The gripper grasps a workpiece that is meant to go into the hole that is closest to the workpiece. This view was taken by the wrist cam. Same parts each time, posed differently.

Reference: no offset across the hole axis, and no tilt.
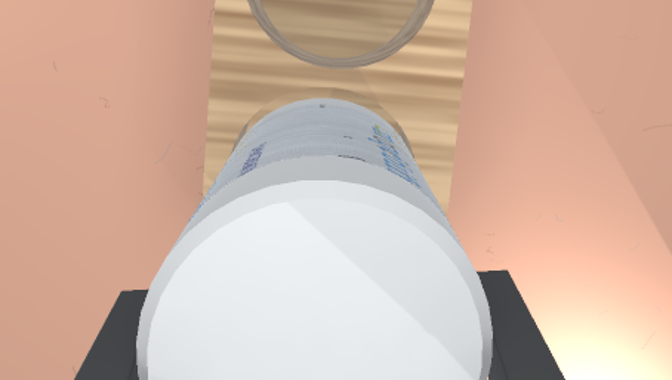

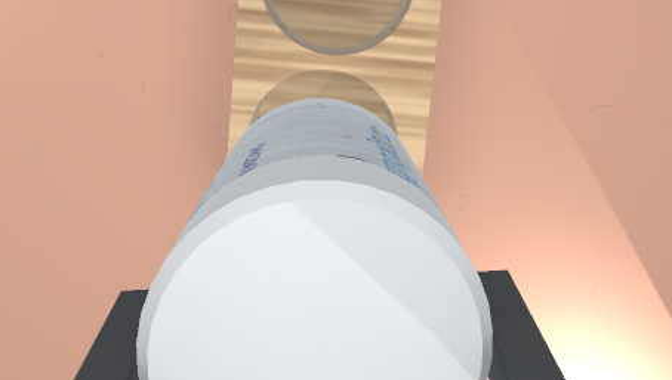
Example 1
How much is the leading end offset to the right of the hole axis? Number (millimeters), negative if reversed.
-0.7

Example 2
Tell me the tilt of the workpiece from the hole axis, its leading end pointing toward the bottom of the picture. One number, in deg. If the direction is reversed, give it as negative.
0
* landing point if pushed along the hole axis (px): (321, 144)

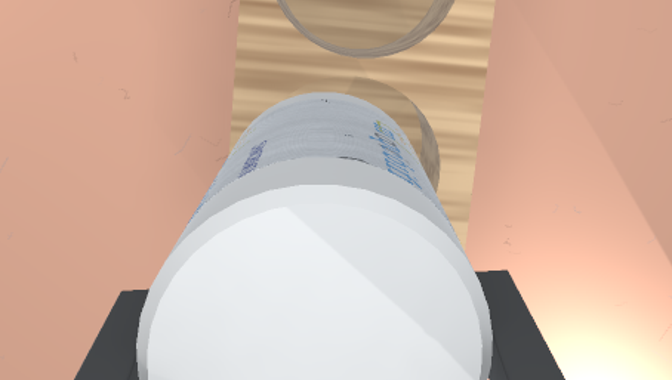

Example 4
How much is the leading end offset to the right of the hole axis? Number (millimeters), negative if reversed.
-6.3

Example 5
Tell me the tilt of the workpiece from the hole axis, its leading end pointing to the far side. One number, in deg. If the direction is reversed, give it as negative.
-2
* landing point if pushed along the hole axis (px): (324, 174)

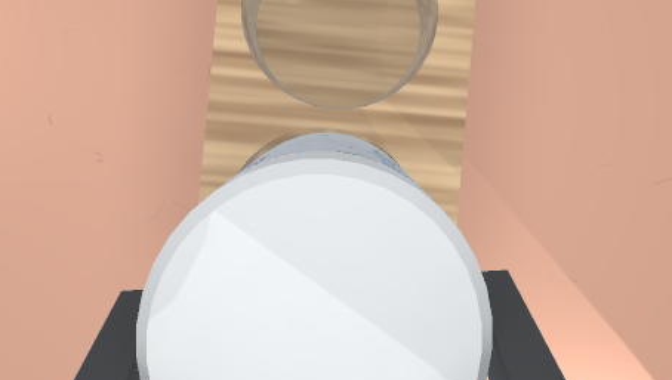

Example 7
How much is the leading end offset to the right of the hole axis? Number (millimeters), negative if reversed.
1.1

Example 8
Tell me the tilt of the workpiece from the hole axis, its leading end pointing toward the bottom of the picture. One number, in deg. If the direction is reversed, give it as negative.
0
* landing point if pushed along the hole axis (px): (325, 226)

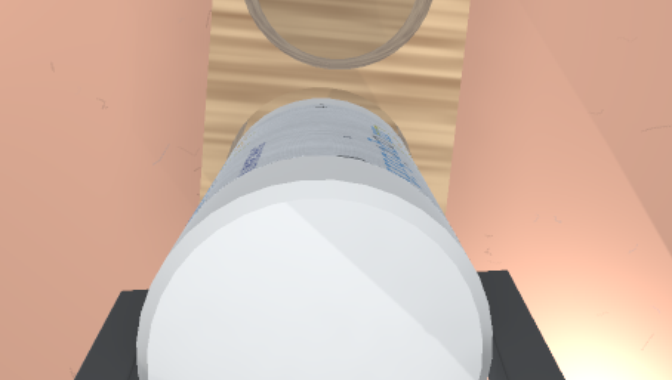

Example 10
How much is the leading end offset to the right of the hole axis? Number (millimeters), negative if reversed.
0.3

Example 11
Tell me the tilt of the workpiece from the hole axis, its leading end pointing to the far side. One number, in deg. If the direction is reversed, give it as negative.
0
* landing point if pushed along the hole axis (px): (321, 181)

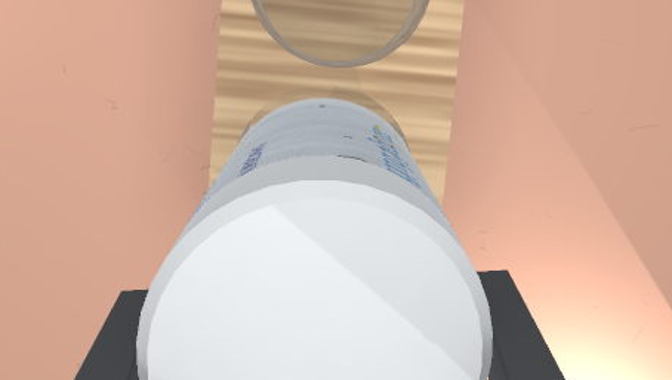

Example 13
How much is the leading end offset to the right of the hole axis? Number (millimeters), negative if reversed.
-0.3

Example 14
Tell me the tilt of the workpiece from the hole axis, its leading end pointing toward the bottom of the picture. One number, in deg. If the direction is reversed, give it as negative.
-2
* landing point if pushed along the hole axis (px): (322, 174)

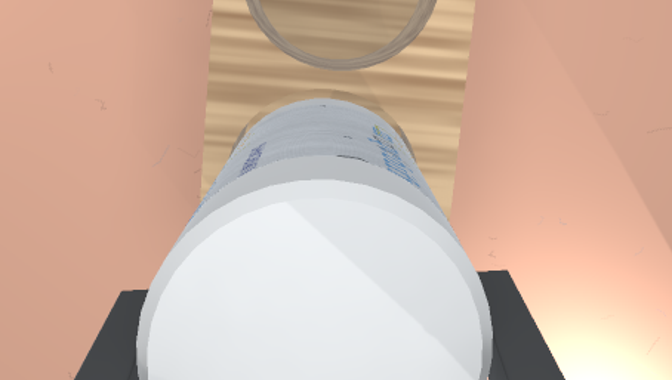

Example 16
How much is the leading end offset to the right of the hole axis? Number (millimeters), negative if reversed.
-0.1

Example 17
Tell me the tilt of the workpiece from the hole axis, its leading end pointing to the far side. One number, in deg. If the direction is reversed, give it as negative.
0
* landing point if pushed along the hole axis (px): (322, 184)

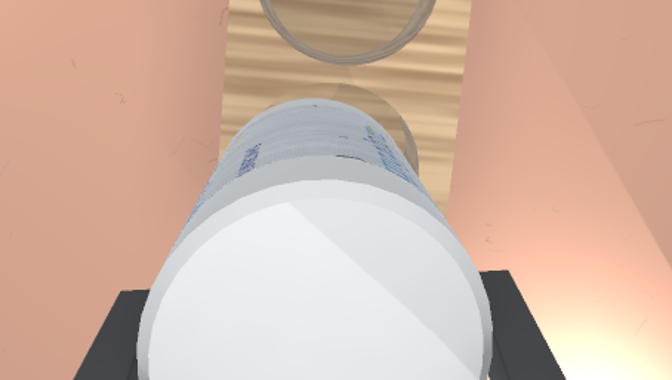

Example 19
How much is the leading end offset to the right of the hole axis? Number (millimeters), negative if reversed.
-4.7

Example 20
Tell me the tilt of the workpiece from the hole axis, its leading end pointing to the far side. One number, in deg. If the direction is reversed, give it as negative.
0
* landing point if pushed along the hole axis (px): (314, 171)
